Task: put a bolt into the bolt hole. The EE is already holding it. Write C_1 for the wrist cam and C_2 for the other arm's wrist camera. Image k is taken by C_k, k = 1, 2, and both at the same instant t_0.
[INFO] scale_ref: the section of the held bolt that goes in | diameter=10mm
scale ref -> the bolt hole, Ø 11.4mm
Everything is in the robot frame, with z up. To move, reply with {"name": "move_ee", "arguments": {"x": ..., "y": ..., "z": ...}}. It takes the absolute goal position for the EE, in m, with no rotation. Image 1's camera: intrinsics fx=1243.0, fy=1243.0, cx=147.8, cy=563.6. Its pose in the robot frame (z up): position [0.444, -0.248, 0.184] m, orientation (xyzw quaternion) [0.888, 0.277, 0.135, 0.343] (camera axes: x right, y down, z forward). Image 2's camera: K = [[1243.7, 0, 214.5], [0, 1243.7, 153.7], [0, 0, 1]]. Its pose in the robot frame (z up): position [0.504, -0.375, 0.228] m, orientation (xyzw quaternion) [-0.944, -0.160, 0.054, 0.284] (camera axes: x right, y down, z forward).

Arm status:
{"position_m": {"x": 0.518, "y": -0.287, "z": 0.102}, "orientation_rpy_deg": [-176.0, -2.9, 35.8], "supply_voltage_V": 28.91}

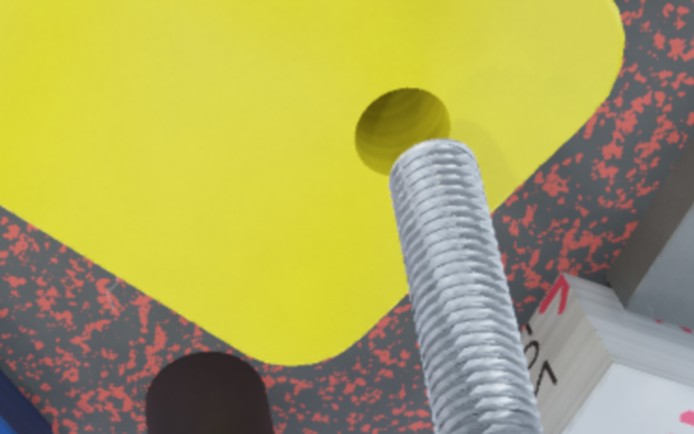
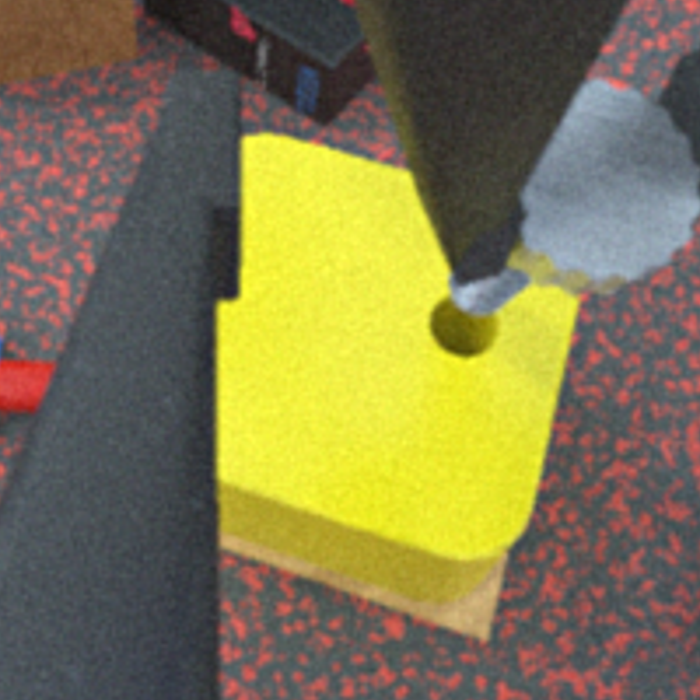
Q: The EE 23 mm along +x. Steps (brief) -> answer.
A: Now at {"x": 0.518, "y": -0.287, "z": 0.102}
Move by {"x": 0.023, "y": 0.000, "z": 0.000}
x: 0.518 + 0.023 = 0.541
y: -0.287 + 0.000 = -0.287
z: 0.102 + 0.000 = 0.102
Final answer: {"name": "move_ee", "arguments": {"x": 0.541, "y": -0.287, "z": 0.102}}
